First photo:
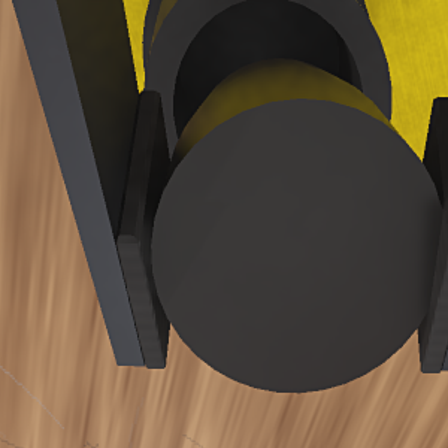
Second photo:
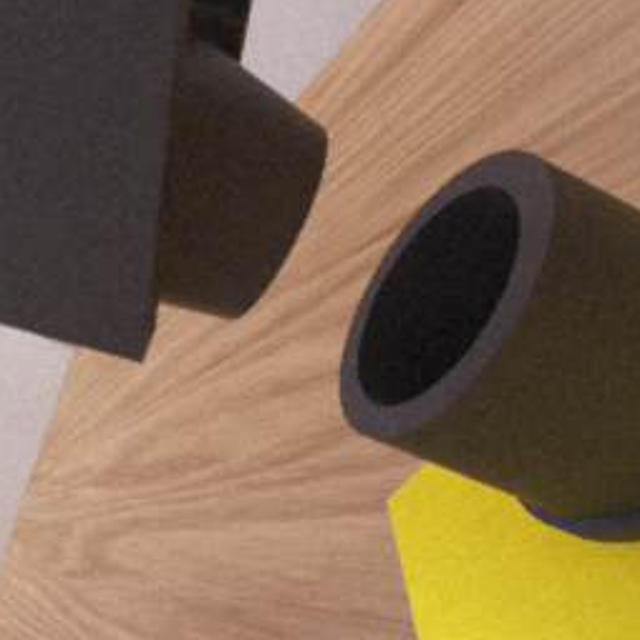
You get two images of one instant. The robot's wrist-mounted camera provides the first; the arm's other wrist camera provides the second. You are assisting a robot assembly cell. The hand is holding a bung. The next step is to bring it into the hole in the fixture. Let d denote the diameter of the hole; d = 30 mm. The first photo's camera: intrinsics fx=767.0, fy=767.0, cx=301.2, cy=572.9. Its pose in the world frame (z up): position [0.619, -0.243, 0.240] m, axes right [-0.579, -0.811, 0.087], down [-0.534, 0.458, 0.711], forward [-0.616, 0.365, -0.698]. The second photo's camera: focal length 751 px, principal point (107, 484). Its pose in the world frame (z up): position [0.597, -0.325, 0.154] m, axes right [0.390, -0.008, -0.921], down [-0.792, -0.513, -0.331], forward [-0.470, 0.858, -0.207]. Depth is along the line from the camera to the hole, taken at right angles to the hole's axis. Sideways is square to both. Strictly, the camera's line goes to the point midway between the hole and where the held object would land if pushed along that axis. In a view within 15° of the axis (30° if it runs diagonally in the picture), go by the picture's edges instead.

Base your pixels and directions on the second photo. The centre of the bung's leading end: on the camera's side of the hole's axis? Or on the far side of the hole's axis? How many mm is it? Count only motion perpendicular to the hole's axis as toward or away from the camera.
Camera's side, 0.1 mm
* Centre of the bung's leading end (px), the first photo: (279, 165)
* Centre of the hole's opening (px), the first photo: (269, 115)
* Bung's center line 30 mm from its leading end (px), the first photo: (298, 259)
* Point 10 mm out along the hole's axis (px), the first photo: (273, 134)
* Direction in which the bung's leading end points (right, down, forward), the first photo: [-0.09, -0.71, 0.70]
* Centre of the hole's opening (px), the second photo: (428, 299)
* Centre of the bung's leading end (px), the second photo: (269, 226)
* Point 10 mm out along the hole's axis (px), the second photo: (363, 269)
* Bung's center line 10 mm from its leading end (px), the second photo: (197, 193)
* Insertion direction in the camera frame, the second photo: [0.92, 0.33, 0.21]
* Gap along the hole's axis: 23.7 mm
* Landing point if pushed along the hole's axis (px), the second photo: (428, 299)
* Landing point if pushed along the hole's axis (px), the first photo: (269, 114)
